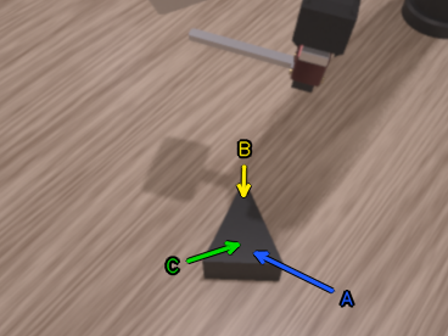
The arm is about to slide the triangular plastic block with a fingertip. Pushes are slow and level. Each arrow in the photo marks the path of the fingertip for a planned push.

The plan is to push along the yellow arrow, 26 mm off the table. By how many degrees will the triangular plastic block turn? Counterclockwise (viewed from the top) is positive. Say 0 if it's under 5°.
0
